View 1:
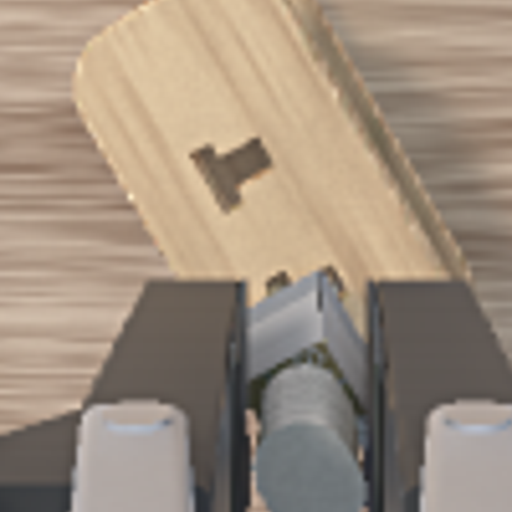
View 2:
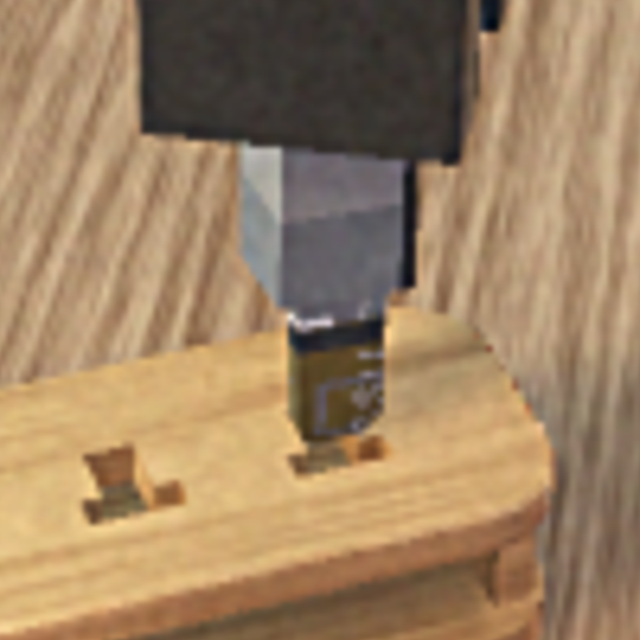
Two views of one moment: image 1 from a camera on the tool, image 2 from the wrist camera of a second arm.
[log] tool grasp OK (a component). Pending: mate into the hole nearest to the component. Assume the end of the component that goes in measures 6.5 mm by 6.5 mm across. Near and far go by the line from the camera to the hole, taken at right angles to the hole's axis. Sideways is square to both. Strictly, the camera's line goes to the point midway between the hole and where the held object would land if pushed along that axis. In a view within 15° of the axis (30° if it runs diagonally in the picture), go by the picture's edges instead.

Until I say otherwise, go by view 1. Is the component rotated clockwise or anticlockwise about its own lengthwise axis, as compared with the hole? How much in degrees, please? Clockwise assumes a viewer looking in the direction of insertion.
0°
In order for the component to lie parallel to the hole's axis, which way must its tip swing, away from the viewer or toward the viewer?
toward
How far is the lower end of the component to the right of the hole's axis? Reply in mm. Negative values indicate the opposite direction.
-0.2
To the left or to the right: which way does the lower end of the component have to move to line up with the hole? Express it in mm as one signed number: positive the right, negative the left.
0.2
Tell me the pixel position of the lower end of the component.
[308, 295]
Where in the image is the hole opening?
[311, 295]
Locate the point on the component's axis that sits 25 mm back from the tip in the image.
[308, 372]
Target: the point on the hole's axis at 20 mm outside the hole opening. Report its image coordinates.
[282, 359]
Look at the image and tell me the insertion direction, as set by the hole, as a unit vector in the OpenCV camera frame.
[0.13, -0.17, 0.98]
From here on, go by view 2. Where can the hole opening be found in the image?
[328, 435]
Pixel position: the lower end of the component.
[323, 424]
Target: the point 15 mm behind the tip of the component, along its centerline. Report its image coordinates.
[327, 241]
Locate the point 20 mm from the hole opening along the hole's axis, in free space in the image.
[333, 211]
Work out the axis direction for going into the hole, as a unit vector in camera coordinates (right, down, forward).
[-0.03, 0.72, 0.69]
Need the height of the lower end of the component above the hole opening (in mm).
1.1
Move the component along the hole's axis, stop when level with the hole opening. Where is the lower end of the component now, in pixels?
[323, 435]
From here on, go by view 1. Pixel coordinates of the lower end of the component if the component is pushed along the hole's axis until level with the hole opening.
[310, 292]
